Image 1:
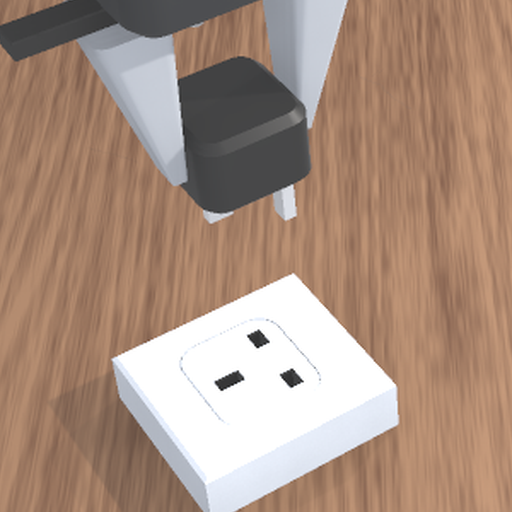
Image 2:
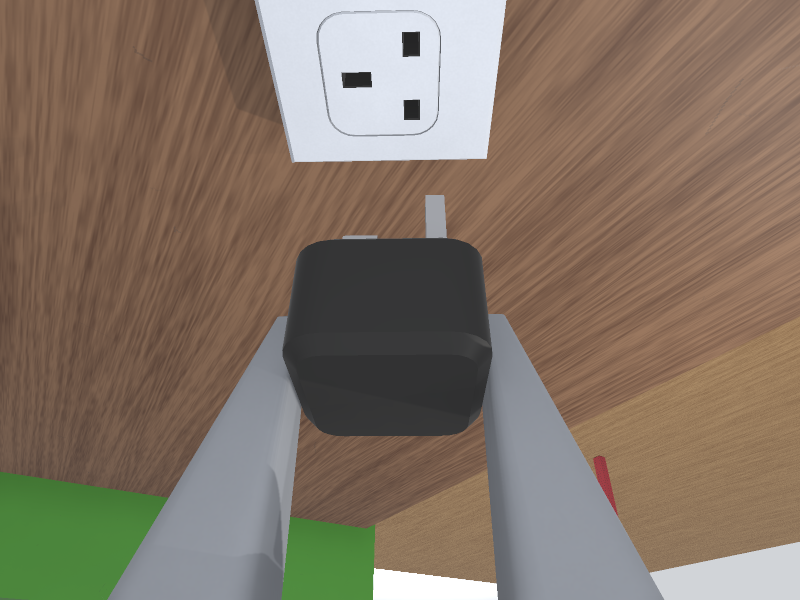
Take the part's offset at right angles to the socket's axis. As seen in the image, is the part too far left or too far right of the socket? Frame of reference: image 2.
Too far right
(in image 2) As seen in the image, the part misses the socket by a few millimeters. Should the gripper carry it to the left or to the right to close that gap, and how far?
To the left, 5 mm
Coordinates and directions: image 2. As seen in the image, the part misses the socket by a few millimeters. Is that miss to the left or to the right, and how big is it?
To the right, 5 mm
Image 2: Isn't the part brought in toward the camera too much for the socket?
Yes
